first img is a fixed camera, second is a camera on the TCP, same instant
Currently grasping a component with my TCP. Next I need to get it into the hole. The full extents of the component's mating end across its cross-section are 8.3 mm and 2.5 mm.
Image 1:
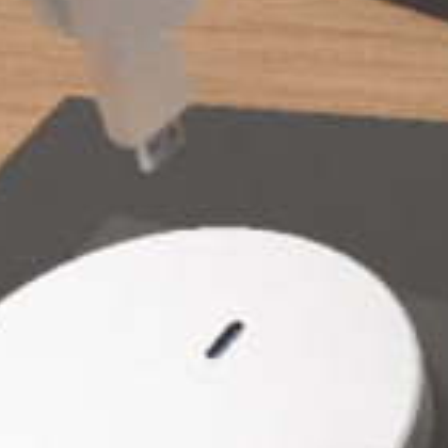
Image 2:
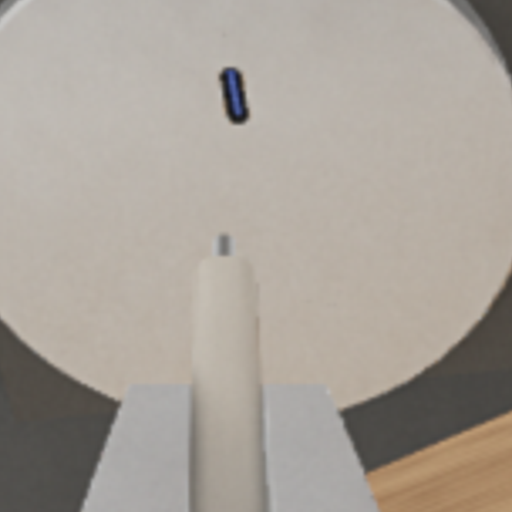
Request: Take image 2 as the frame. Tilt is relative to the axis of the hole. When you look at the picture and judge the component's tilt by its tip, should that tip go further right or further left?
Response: The tip should go further right.
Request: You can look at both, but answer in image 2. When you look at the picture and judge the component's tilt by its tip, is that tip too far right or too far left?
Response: The tip is too far left.
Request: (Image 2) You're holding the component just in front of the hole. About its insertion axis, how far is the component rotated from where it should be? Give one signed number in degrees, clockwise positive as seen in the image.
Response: +10°
